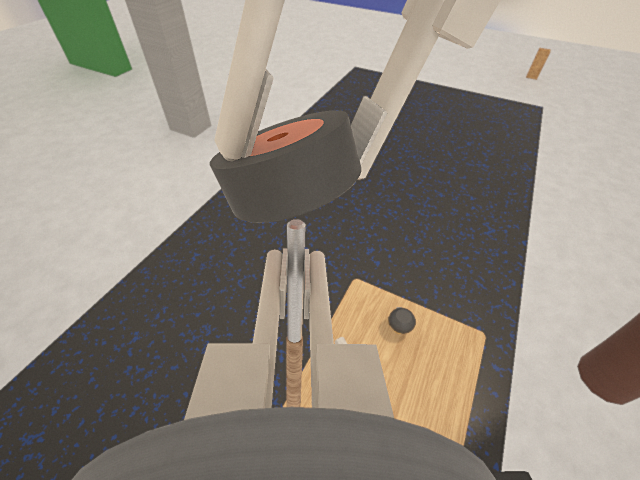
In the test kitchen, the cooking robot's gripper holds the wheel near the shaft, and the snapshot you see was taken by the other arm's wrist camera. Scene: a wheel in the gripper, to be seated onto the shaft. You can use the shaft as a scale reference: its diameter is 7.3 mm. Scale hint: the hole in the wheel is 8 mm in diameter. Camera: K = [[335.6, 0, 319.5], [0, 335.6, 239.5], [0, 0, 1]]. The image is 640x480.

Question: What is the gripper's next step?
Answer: Tilt the wheel's back end 20.1° right and 3.2° towards the camera, pivoting on its leading end. Then guide it straight on.
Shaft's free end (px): (296, 222)
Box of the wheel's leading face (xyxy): [234, 159, 361, 224]
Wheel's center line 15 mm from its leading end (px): (282, 150)
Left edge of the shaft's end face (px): (289, 222)
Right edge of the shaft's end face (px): (302, 222)
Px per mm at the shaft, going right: 2.5
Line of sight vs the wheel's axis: 70.0°
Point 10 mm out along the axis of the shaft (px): (296, 200)
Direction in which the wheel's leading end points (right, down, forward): [0.30, 0.82, 0.50]
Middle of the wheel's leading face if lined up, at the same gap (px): (296, 187)
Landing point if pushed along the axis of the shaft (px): (296, 222)
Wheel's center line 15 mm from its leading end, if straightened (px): (297, 148)
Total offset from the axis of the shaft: 0 mm
